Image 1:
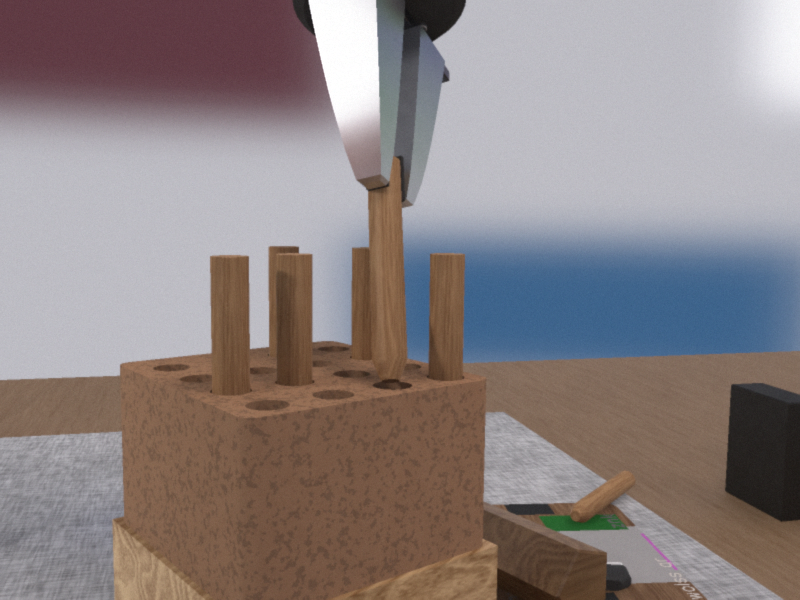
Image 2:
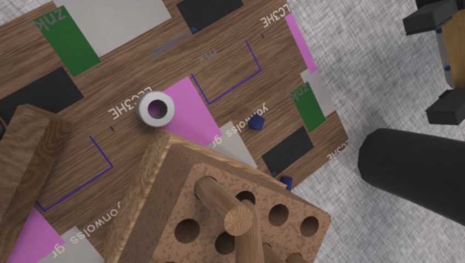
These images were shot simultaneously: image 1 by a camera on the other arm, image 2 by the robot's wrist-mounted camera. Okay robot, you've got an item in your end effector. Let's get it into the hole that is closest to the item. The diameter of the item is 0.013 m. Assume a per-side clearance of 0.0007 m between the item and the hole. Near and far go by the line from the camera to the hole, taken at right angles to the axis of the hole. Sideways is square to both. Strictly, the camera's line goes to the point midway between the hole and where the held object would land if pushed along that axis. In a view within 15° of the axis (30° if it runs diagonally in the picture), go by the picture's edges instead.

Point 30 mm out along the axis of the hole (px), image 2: (268, 222)
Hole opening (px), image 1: (392, 385)
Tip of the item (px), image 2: (245, 204)
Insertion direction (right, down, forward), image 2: [-0.36, -0.13, 0.92]
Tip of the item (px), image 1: (390, 381)
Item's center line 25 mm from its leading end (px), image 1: (388, 314)

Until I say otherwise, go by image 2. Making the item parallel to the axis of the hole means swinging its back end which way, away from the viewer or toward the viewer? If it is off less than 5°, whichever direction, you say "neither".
Away

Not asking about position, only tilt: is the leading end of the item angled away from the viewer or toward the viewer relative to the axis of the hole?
Away
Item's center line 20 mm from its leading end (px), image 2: (247, 226)
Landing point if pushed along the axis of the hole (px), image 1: (390, 385)
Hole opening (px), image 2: (244, 202)
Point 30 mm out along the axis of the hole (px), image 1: (393, 302)

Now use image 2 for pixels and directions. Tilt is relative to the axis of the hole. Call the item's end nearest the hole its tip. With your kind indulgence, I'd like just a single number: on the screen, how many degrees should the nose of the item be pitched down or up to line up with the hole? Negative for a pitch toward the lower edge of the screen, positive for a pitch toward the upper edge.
-24°

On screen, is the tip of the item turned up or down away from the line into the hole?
up
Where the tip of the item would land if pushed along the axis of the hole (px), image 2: (244, 203)
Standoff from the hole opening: 1.5 mm

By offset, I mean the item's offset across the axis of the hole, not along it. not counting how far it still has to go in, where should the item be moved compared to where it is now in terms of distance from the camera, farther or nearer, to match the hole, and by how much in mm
nearer, 0.6 mm

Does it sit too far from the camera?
Yes.
